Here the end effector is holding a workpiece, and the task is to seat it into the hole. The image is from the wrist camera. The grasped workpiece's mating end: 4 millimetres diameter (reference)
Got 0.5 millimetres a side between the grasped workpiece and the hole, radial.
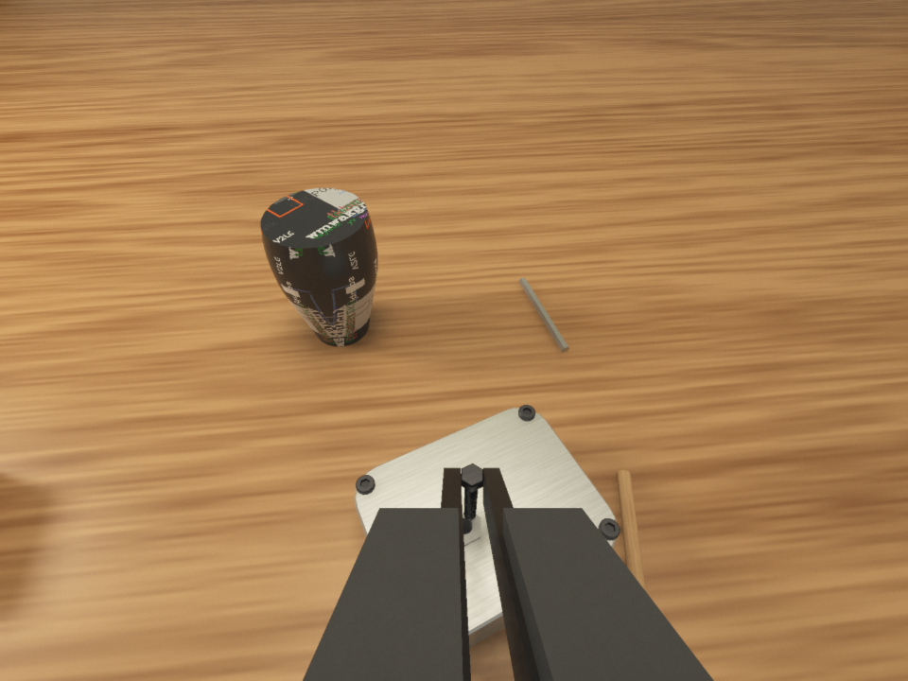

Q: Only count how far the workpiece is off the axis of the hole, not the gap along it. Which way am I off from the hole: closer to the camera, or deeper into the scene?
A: Deeper into the scene.

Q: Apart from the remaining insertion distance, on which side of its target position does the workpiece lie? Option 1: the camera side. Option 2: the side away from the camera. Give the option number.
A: 2

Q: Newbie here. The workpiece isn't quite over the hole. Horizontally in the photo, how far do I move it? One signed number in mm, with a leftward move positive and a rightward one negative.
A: +1.4 mm

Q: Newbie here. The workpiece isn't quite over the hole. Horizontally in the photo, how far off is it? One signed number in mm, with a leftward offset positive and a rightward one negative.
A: -1.4 mm
